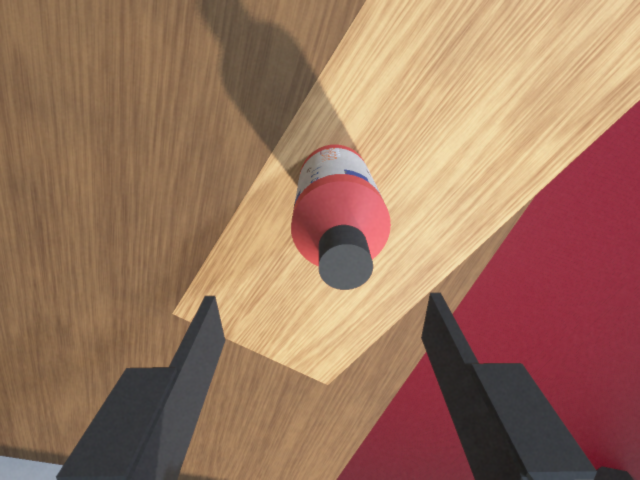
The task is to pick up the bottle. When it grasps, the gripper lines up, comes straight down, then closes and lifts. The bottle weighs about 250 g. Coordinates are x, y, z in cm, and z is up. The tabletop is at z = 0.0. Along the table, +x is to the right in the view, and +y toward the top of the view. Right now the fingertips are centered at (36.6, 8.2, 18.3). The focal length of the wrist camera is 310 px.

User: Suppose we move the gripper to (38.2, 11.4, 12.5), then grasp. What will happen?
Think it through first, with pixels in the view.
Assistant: Open fingertips: (273, 191) and (432, 188)
Their height above the table: 12.5 cm
Way in: clear.
Between the pads: nothing. They close 0.9 cm to the side of it.
Answer: The fingers miss it, and close on air.
